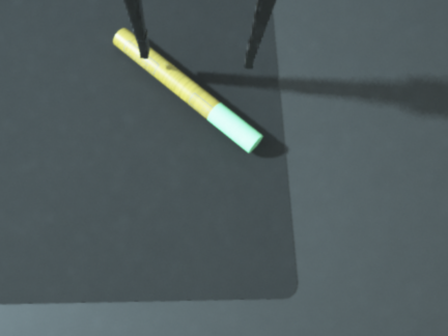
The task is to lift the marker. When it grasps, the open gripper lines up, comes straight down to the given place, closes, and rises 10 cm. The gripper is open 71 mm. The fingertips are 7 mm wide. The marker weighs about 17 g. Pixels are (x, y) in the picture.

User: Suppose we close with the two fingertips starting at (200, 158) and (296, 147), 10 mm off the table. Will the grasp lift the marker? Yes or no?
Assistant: No
